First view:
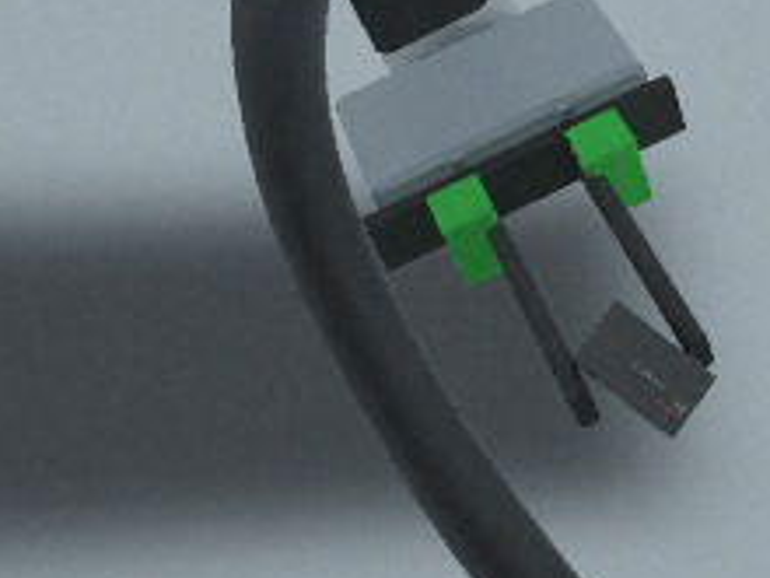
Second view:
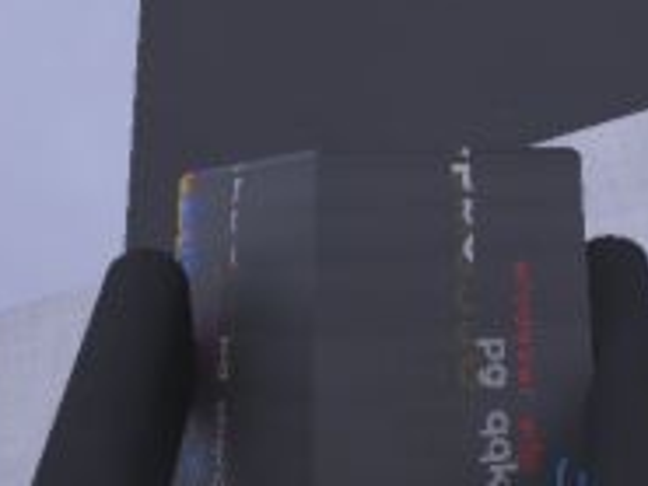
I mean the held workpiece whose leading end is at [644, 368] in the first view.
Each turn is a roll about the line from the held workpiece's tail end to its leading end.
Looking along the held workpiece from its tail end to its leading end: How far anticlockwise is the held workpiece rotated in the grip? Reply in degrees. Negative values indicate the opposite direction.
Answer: -27
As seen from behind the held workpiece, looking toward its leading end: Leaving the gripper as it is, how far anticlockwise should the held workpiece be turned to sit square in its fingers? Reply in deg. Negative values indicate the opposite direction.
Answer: 27
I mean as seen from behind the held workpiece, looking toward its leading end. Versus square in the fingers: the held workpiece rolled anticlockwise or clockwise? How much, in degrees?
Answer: Clockwise, 27 deg
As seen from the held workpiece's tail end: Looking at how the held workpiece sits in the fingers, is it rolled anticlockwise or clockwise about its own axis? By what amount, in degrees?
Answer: Clockwise, 27 deg
